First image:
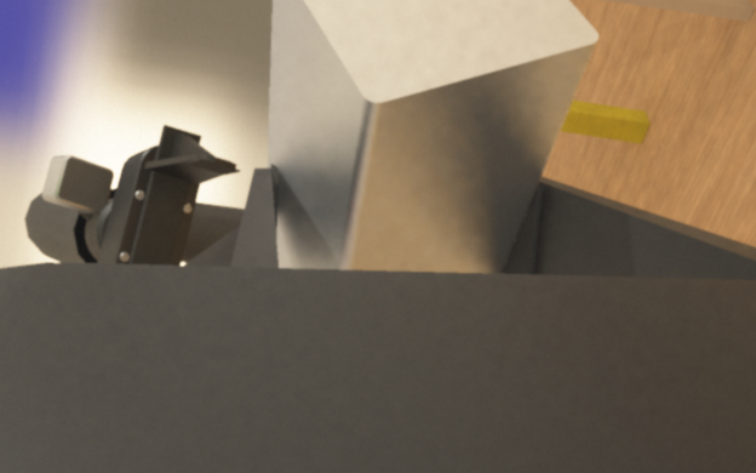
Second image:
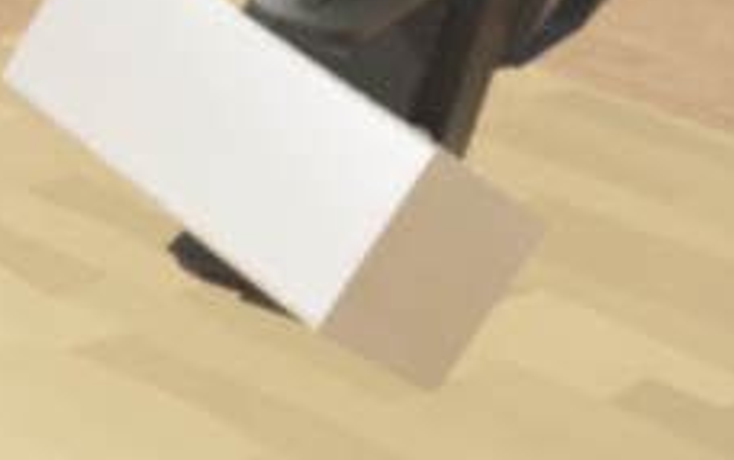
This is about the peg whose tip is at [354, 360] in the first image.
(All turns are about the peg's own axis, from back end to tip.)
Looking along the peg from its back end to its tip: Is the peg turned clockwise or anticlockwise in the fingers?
Anticlockwise
